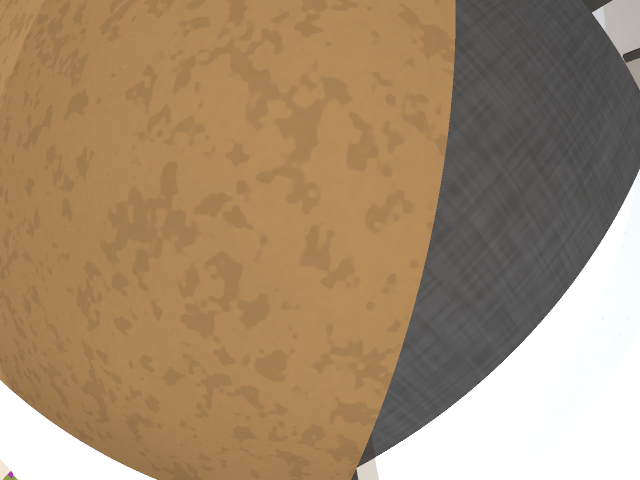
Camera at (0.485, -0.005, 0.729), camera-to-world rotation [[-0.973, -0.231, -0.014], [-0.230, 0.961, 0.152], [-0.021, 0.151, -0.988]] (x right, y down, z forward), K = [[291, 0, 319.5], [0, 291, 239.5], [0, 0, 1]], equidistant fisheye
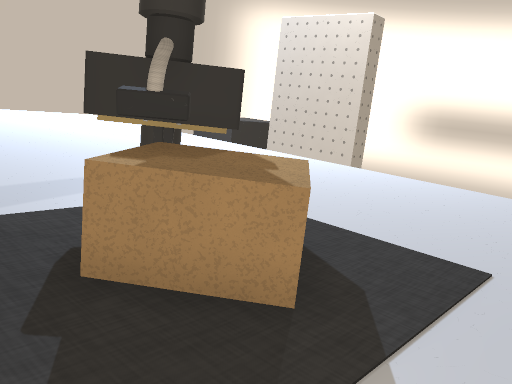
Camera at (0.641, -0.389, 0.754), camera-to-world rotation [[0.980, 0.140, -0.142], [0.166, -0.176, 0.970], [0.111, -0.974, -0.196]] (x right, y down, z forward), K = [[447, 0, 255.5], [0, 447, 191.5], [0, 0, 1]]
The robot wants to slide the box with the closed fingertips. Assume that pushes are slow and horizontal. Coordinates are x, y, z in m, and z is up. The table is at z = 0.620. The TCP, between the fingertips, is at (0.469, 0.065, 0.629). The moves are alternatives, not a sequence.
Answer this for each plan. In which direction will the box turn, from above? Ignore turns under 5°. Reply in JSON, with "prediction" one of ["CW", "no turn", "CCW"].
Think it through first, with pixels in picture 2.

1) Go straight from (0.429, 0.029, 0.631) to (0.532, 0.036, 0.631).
Center of mass: (213, 208)
Path: (108, 207) to (206, 220)
Looking along the push, its line passes 0.067 m left of the center of mass.
Pushing on the left turns it clockwise.
Answer: {"prediction": "CW"}

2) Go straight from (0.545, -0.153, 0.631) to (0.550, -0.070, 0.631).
Center of mass: (213, 208)
Path: (140, 300) to (191, 257)
Looking along the push, its line passes 0.001 m left of the center of mass.
That leaves almost no lever to turn it.
Answer: {"prediction": "no turn"}

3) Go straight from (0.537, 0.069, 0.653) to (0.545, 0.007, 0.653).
Center of mass: (213, 208)
Path: (221, 194) to (214, 207)
Looking along the push, its line passes 0.003 m right of the center of mass.
That leaves almost no lever to turn it.
Answer: {"prediction": "no turn"}

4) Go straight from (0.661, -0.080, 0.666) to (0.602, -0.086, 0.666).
Center of mass: (213, 208)
Path: (342, 240) to (258, 229)
Looking along the push, its line passes 0.061 m left of the center of mass.
Pushing on the left turns it clockwise.
Answer: {"prediction": "CW"}

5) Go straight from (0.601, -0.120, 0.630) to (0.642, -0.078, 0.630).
Center of mass: (213, 208)
Path: (243, 295) to (309, 282)
Looking along the push, its line passes 0.097 m right of the center of mass.
Pushing on the right turns it counterclockwise.
Answer: {"prediction": "CCW"}

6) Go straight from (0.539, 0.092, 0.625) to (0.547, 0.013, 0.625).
Center of mass: (213, 208)
Path: (225, 215) to (214, 235)
Looking along the push, its line passes 0.002 m right of the center of mass.
That leaves almost no lever to turn it.
Answer: {"prediction": "no turn"}

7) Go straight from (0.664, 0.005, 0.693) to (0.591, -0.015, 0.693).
Center of mass: (213, 208)
Path: (349, 184) to (263, 176)
Looking along the push, its line passes 0.004 m right of the center of mass.
That leaves almost no lever to turn it.
Answer: {"prediction": "no turn"}
